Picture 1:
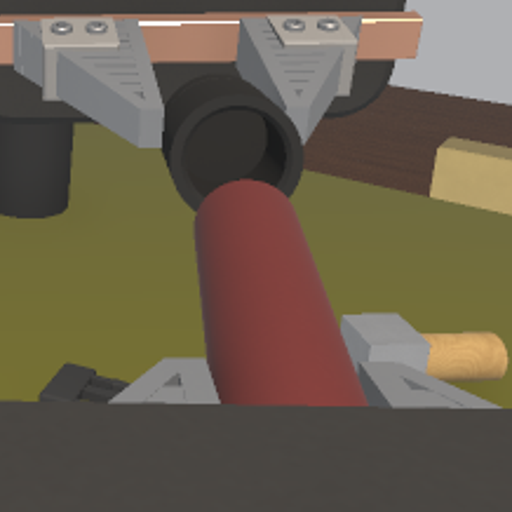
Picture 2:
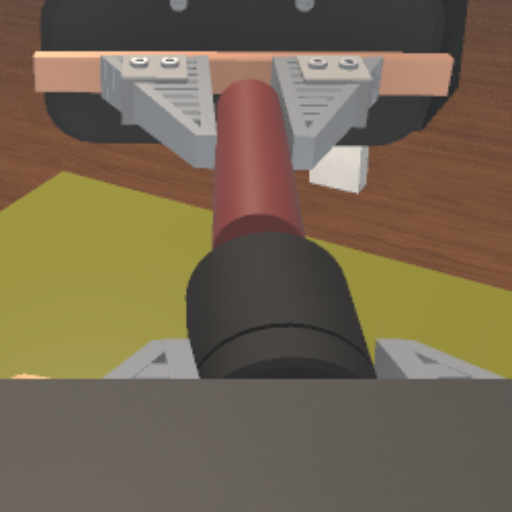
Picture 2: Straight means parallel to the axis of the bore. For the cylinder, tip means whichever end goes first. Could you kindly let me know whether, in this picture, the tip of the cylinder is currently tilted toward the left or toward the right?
The tip is tilted toward the left.
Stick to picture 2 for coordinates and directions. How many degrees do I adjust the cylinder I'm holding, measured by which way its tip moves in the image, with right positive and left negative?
3°
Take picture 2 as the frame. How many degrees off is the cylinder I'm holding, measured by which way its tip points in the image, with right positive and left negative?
-3°
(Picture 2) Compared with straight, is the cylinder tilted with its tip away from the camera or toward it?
It's tilted with its tip toward the camera.
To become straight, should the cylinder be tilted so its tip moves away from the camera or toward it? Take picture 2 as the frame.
It should be tilted so its tip moves away from the camera.
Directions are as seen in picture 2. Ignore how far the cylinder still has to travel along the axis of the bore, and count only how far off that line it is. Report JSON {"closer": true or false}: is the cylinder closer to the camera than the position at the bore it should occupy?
{"closer": false}
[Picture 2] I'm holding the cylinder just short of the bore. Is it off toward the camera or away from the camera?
It's off away from the camera.
